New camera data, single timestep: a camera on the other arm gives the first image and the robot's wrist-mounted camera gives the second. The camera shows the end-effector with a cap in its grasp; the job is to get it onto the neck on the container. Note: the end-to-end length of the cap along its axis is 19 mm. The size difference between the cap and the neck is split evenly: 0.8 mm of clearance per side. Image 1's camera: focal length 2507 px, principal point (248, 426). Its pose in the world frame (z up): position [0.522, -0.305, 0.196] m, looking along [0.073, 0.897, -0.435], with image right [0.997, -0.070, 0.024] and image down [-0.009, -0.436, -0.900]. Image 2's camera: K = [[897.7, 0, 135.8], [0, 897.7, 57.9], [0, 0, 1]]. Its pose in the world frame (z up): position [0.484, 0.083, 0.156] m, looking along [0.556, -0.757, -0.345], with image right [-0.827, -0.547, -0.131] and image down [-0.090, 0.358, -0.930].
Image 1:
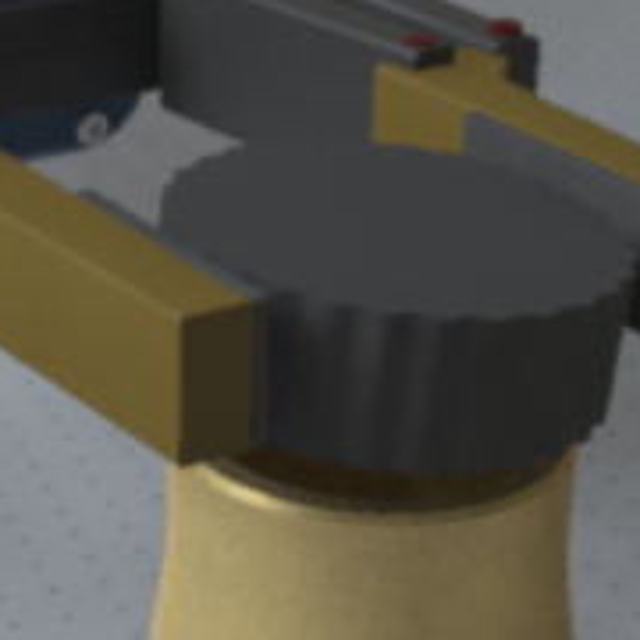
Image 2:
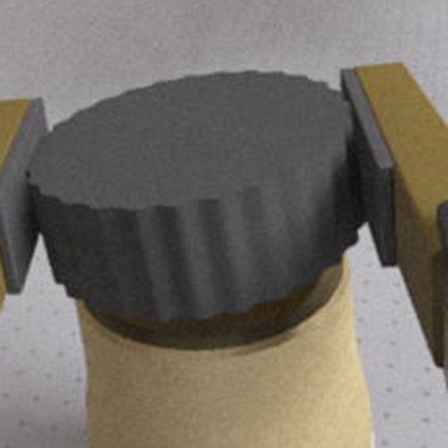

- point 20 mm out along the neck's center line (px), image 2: (196, 164)
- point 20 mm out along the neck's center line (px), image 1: (381, 270)
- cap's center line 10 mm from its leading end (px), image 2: (193, 175)
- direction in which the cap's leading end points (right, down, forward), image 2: [0.20, 0.94, 0.29]
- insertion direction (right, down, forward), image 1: [-0.02, 0.90, 0.44]
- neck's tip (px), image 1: (373, 423)
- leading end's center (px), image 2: (204, 226)
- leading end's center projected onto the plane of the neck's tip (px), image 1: (374, 424)
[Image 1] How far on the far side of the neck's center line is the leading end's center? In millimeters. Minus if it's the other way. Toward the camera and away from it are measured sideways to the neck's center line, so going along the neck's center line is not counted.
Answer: 0
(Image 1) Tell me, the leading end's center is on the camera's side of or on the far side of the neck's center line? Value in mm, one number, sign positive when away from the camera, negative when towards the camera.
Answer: 0
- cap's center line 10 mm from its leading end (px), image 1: (388, 290)
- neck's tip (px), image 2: (208, 263)
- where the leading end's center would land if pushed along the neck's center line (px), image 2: (208, 262)
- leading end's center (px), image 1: (377, 367)
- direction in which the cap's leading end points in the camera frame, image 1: [-0.11, 0.89, 0.43]
